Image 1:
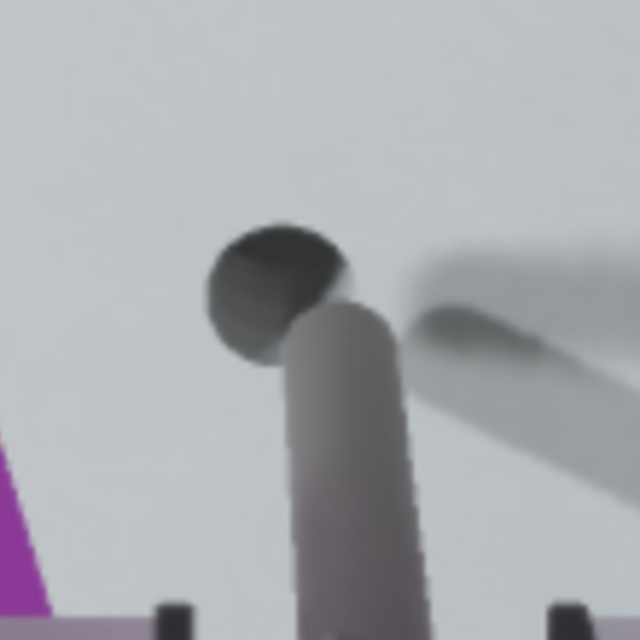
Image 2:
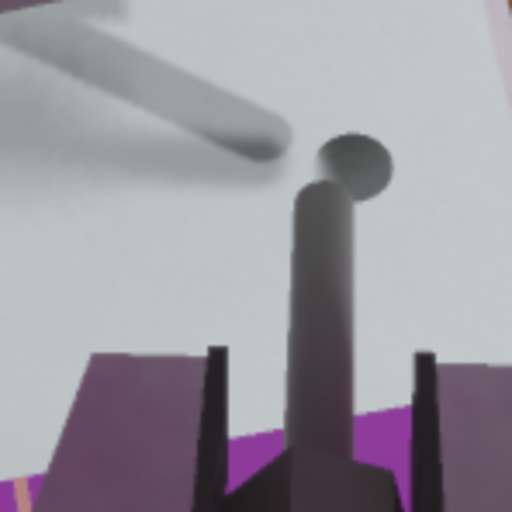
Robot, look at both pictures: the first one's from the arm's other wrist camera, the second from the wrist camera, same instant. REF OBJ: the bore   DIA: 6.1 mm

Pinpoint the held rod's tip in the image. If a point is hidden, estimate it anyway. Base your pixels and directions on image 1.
(339, 350)

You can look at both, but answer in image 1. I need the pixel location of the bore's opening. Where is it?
(281, 296)

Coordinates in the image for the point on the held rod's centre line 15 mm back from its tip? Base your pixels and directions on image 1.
(354, 515)

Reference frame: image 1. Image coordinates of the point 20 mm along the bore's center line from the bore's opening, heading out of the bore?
(291, 495)

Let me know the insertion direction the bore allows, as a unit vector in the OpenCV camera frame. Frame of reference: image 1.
[0.01, -0.43, 0.90]

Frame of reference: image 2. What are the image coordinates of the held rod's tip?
(324, 203)

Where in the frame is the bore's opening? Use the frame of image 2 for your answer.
(353, 168)

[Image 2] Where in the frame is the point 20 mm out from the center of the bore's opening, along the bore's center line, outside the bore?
(354, 331)

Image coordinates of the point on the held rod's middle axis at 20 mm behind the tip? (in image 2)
(320, 368)

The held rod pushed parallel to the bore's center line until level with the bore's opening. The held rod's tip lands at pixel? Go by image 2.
(324, 164)

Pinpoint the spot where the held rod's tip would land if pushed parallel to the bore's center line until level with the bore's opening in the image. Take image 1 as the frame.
(335, 302)

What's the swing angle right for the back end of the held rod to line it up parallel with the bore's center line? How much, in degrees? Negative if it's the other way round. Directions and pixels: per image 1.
0

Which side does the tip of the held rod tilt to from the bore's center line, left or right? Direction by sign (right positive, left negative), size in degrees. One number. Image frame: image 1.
0

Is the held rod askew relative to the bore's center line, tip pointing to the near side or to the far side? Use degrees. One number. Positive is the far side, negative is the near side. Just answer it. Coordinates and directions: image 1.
-2

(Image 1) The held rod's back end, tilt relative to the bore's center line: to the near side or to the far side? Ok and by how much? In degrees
Far side, 2°
